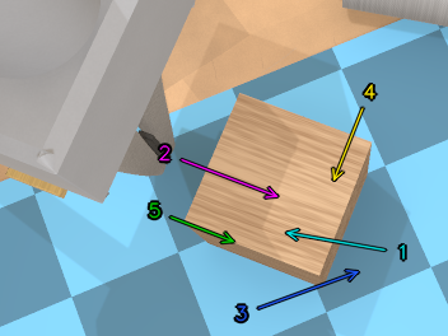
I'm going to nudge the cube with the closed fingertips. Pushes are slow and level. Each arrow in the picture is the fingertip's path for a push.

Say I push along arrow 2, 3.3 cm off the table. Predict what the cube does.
It slides along with almost no turn.

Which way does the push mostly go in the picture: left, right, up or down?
right

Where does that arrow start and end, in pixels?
From (181, 159) to (276, 196)
